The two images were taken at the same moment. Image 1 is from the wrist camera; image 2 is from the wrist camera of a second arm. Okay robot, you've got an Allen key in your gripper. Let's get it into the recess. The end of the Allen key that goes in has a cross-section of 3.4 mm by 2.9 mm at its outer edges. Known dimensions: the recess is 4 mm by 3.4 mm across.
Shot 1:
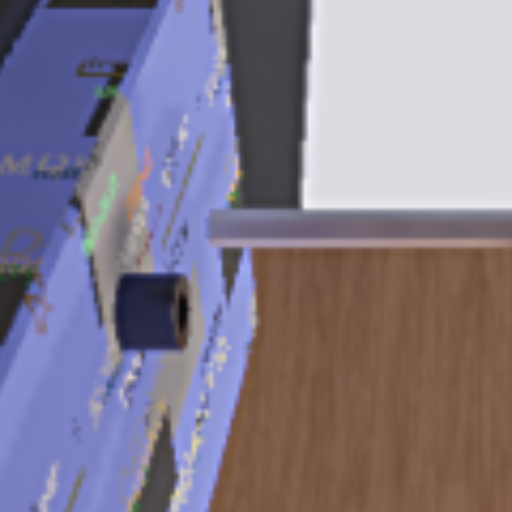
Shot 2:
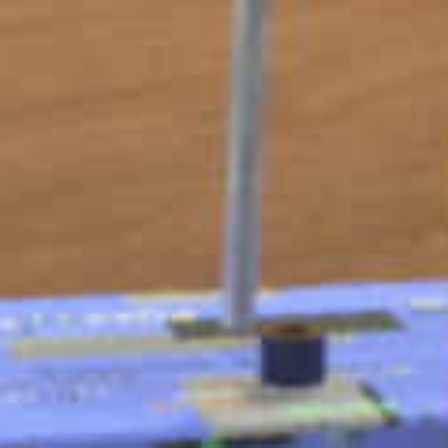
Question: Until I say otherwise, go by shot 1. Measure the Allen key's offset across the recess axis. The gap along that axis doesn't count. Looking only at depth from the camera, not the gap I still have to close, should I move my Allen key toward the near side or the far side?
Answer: Toward the near side.
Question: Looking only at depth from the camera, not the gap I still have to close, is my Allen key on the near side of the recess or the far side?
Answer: It's on the far side.
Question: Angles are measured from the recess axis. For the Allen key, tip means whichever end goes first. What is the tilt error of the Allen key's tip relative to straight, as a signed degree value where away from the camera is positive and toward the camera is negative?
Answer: +3°
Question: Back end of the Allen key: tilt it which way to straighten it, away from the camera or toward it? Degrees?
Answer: Away from the camera, 3°
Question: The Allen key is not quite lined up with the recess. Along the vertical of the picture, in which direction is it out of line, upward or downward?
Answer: Upward
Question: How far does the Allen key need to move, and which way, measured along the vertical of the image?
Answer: 7 mm toward the bottom
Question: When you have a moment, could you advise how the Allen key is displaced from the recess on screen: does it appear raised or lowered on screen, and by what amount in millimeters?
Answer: Raised, 7 mm
